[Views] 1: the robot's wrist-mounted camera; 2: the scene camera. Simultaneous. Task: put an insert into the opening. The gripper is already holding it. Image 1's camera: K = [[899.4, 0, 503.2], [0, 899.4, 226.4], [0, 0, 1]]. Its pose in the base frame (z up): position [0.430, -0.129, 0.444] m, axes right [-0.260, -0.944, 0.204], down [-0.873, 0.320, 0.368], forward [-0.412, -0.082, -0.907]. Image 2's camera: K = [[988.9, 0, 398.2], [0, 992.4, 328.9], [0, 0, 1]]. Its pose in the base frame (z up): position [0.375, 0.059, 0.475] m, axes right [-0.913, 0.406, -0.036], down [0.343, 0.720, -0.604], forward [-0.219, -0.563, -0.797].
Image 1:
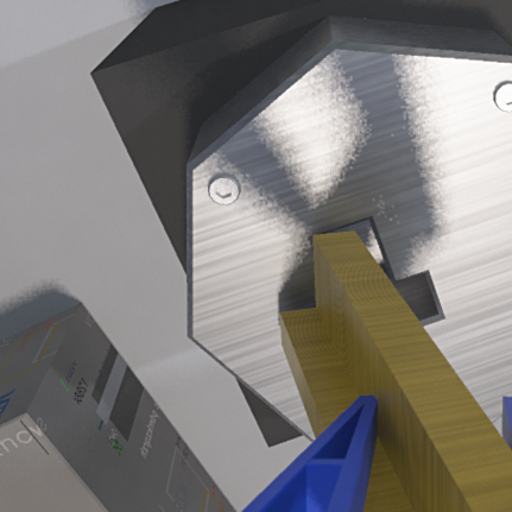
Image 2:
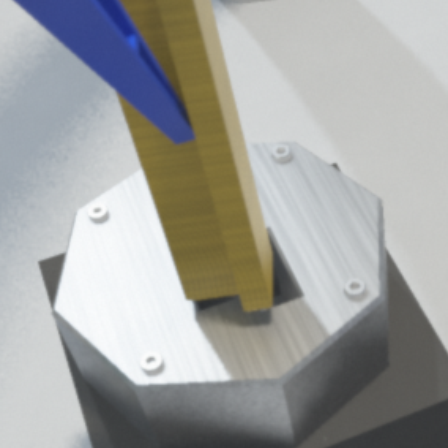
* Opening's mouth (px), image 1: (362, 284)
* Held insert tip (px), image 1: (334, 283)
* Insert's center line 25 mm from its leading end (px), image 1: (364, 336)
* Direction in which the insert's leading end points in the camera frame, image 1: [-0.37, -0.31, 0.88]
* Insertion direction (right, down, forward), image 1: [-0.20, -0.37, 0.91]
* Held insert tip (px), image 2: (230, 288)
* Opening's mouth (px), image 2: (238, 277)
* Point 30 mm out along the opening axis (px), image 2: (217, 195)
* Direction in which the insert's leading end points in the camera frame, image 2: [0.10, 0.72, 0.68]
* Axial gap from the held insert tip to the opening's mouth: 2.5 mm
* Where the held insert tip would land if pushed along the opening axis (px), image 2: (232, 294)
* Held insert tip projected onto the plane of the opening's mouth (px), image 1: (334, 278)

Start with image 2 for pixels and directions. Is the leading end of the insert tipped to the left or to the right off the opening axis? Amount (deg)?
1° right

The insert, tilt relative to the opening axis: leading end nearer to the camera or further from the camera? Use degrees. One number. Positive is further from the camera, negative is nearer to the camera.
-10

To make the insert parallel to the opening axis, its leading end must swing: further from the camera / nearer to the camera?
Further

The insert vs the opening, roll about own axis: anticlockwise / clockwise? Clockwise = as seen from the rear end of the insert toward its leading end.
Clockwise

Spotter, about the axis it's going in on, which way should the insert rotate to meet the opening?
Counterclockwise

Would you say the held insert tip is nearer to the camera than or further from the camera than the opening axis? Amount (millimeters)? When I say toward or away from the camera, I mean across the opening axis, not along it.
5.2 mm nearer

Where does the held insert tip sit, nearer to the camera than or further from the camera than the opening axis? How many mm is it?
5.2 mm nearer

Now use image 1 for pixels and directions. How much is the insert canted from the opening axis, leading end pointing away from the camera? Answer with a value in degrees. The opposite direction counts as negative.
+2

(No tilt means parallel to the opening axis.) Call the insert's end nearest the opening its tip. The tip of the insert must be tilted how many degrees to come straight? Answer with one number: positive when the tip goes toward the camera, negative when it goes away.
+2°

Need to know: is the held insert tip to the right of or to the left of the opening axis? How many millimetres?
5.4 mm left

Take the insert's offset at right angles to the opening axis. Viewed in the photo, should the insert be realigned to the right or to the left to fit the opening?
Right
